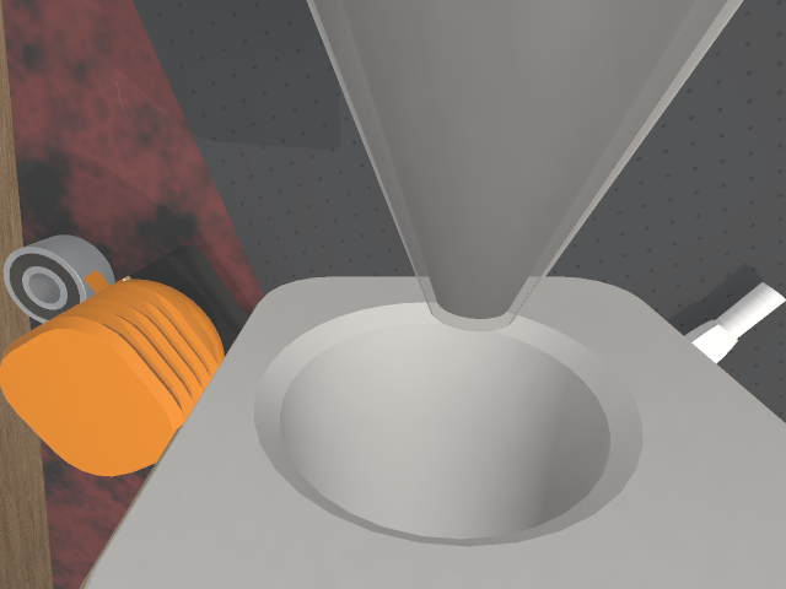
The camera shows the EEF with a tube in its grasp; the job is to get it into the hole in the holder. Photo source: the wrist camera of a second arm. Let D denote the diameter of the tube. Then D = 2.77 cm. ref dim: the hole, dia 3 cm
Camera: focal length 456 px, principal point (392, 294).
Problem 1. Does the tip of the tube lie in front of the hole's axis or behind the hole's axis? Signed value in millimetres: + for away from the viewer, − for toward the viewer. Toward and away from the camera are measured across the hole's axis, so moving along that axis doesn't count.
-1.8
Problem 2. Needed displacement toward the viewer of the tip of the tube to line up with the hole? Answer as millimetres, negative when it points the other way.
-1.8
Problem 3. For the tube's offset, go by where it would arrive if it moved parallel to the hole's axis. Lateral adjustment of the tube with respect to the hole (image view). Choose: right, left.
Left
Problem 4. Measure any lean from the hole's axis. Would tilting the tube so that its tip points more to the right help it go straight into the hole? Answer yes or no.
yes
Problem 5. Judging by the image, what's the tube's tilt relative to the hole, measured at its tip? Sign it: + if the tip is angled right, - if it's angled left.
-1.7°
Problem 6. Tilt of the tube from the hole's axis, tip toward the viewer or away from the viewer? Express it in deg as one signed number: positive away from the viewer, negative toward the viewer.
0.8
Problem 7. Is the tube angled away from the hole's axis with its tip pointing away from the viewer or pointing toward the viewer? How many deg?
Away, 0.8°
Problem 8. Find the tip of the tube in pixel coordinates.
(471, 310)
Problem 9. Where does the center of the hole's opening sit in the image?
(441, 380)
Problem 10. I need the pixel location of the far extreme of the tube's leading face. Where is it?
(471, 292)
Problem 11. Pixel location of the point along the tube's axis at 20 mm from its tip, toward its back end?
(503, 29)
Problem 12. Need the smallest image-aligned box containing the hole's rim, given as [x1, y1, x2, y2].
[278, 309, 615, 515]
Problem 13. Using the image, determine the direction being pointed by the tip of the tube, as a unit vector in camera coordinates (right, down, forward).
[-0.03, 0.90, 0.43]
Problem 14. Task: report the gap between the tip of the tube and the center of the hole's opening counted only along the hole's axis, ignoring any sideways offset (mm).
8.5 mm
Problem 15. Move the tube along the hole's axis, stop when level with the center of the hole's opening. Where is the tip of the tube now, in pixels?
(464, 394)
